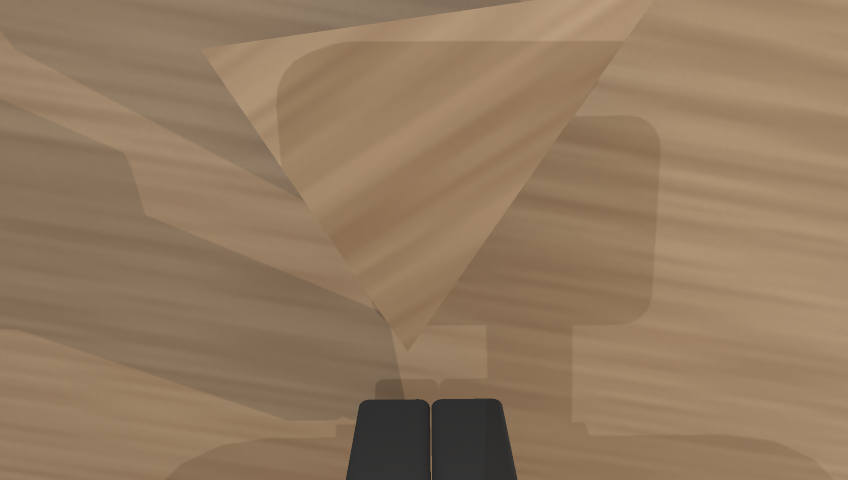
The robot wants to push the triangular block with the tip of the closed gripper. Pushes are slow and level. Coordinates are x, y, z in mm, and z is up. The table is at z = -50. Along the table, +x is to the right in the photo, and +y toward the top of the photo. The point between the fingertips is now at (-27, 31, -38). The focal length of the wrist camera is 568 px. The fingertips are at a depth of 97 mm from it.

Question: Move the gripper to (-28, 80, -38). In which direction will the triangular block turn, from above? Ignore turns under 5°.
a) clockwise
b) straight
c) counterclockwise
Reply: a

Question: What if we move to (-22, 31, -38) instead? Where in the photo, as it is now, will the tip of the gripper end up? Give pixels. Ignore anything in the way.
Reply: (455, 446)
